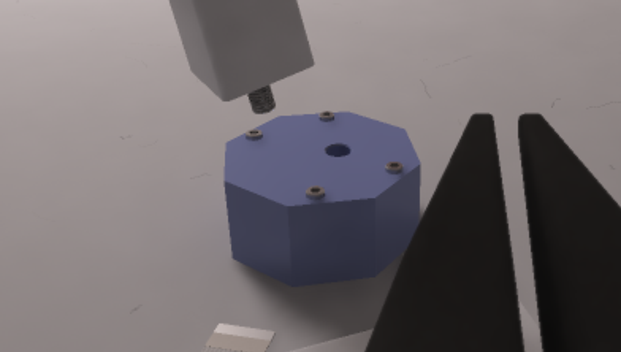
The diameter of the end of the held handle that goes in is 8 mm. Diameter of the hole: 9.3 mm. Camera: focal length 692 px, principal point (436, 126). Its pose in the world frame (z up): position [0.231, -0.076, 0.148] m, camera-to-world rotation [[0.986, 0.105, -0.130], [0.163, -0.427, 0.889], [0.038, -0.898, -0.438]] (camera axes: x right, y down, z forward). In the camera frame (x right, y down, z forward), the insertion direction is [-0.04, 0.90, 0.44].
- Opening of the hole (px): (338, 150)
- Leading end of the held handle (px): (264, 108)
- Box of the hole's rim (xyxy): [325, 144, 351, 156]
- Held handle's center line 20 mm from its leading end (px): (248, 54)
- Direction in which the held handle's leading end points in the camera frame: [0.12, 0.83, 0.54]
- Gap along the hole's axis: 25 mm
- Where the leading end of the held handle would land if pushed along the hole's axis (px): (269, 173)
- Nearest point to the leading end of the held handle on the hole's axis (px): (336, 88)
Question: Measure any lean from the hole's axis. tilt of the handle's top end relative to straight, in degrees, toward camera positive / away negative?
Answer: +5°
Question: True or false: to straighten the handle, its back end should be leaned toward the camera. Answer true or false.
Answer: false
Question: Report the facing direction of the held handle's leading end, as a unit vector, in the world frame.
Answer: [0.13, 0.15, -0.98]
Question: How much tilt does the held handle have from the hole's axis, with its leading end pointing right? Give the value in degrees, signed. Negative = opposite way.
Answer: +10
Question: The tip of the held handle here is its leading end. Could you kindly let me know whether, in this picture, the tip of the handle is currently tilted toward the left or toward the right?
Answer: The tip is tilted toward the right.
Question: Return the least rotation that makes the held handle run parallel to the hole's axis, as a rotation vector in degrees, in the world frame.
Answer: [-8, 8, 0]
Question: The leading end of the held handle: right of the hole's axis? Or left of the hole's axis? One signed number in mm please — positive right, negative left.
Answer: -25
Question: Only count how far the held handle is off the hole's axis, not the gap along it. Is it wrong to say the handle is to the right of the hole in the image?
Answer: Yes
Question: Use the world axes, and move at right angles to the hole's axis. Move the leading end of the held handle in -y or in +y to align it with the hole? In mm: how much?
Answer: 22 mm +y
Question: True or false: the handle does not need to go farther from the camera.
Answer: False
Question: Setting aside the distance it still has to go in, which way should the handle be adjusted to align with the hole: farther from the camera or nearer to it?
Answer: Farther
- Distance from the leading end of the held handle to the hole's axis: 28 mm
